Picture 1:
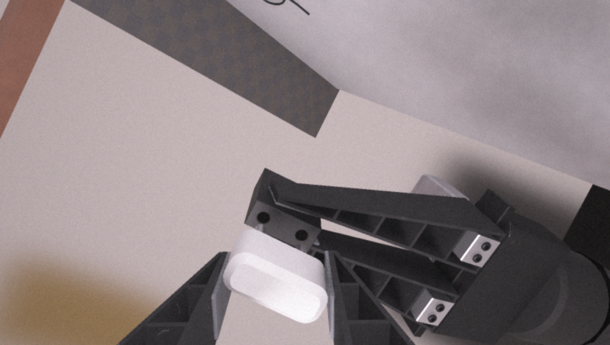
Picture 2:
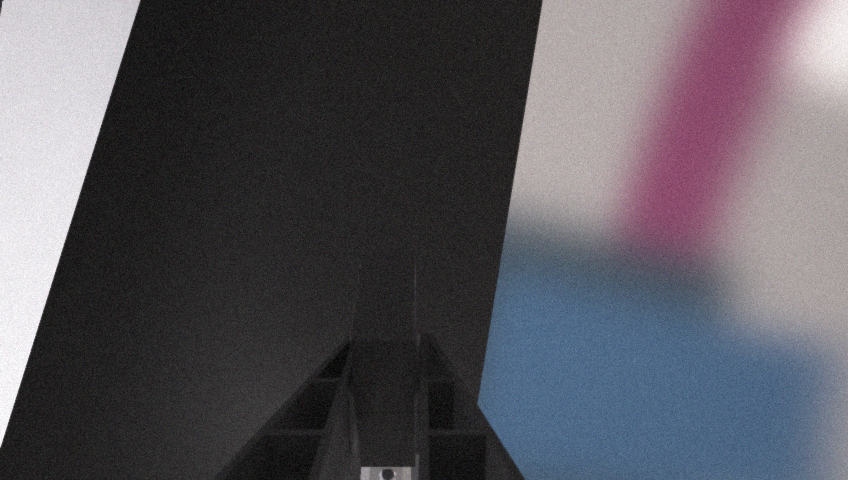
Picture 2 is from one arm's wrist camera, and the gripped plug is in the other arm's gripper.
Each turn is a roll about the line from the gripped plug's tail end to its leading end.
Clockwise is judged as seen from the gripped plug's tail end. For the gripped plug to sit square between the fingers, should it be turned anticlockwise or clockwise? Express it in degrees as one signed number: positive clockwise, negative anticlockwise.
-28
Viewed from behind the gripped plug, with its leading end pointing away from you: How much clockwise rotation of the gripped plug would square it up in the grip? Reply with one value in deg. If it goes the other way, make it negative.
-28
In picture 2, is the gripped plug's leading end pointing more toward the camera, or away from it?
Toward
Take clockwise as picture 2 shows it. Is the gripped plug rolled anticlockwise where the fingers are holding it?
Yes
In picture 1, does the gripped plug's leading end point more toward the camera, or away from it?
Away
